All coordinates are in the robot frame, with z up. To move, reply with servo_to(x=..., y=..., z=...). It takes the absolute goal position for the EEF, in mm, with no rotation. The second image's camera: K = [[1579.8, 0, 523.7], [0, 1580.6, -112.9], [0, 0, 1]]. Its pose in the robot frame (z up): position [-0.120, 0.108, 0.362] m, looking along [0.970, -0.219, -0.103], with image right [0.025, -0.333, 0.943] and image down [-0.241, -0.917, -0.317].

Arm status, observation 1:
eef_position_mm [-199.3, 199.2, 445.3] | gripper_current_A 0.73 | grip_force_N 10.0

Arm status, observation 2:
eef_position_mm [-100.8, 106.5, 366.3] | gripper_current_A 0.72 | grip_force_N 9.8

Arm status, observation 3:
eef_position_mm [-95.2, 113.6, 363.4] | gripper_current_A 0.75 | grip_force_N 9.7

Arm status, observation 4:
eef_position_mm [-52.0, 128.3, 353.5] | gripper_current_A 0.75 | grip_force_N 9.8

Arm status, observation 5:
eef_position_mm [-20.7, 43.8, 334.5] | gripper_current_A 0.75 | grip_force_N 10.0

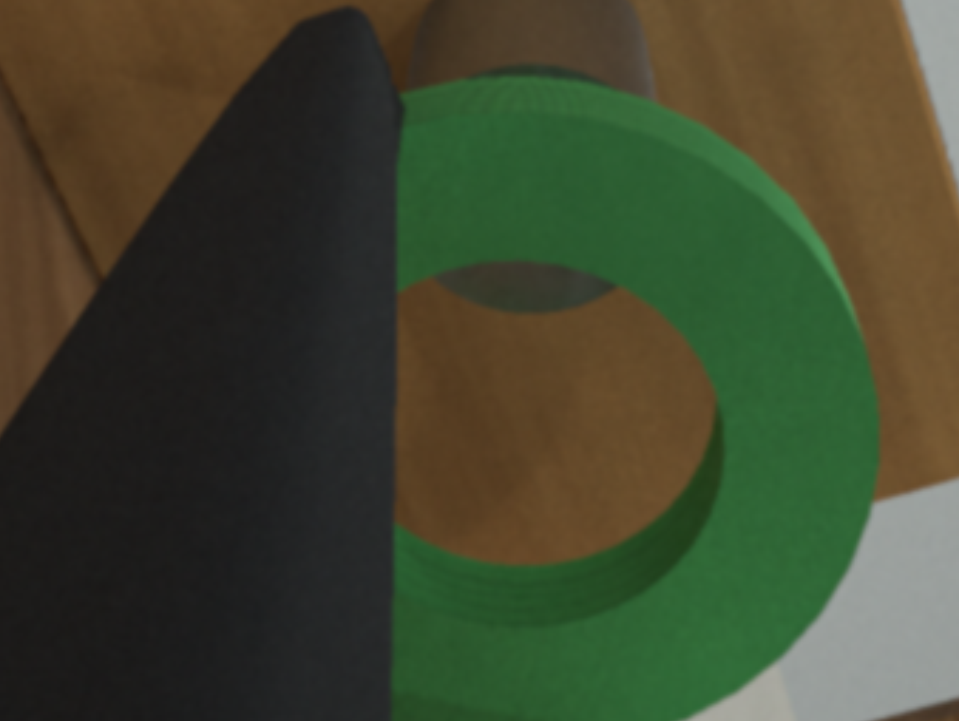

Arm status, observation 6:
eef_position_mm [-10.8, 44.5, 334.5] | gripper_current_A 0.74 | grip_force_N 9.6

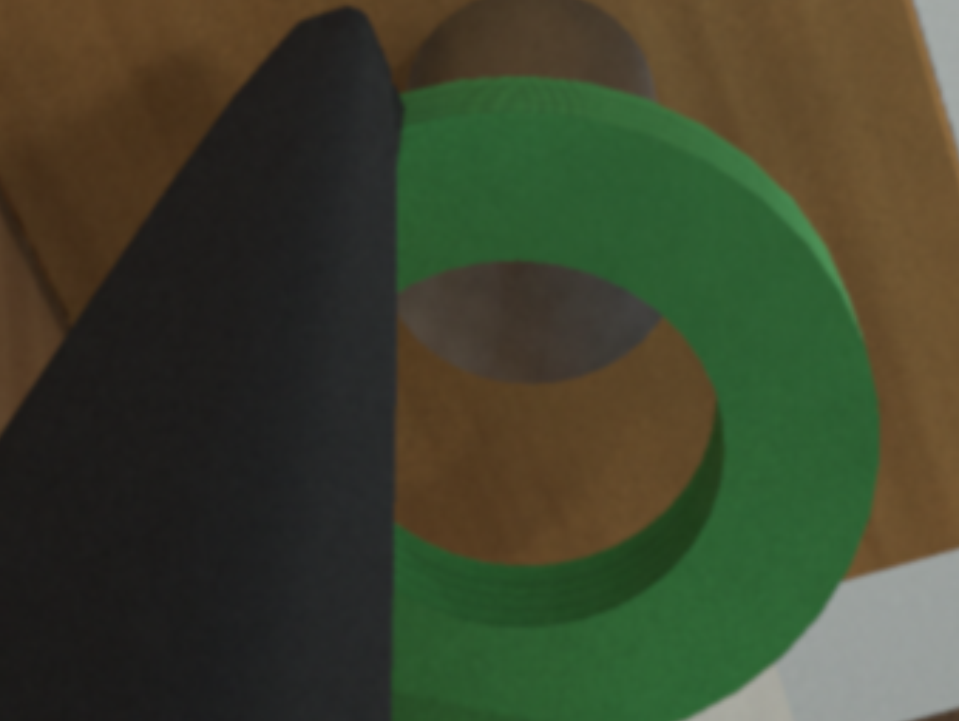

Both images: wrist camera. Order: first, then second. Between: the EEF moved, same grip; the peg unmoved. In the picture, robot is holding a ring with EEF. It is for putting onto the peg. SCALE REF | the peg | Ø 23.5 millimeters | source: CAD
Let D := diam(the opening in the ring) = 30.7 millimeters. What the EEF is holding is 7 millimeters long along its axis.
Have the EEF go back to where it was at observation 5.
servo_to(x=-20.7, y=43.8, z=334.5)
